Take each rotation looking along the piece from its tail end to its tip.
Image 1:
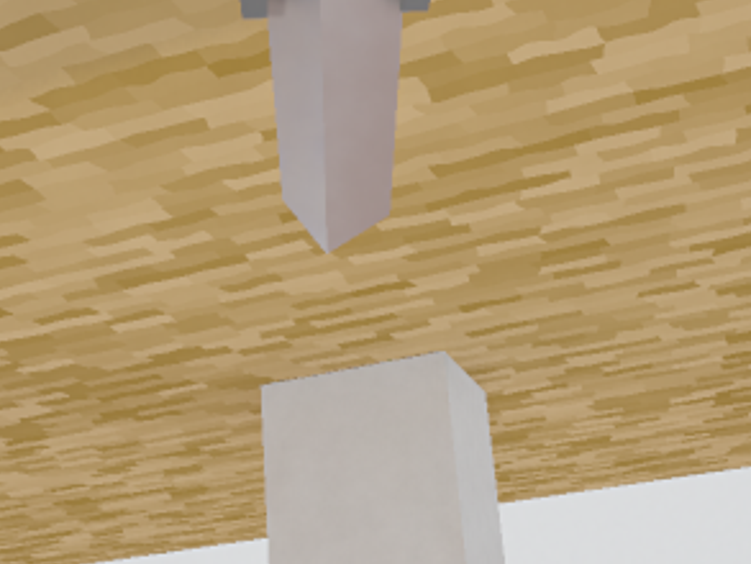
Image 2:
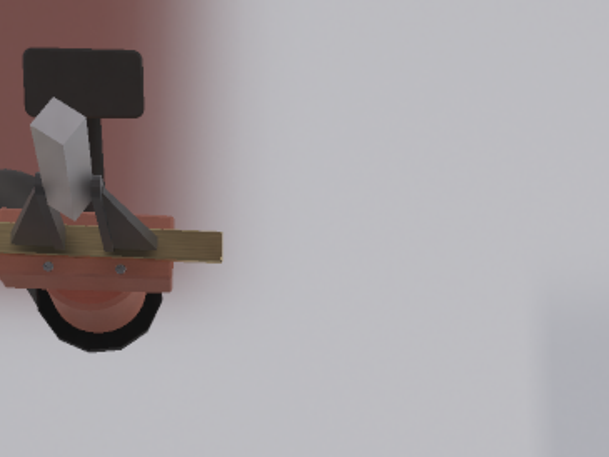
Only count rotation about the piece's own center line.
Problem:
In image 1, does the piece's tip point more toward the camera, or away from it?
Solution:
Away
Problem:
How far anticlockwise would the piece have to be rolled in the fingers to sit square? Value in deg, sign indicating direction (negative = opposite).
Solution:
-31.7
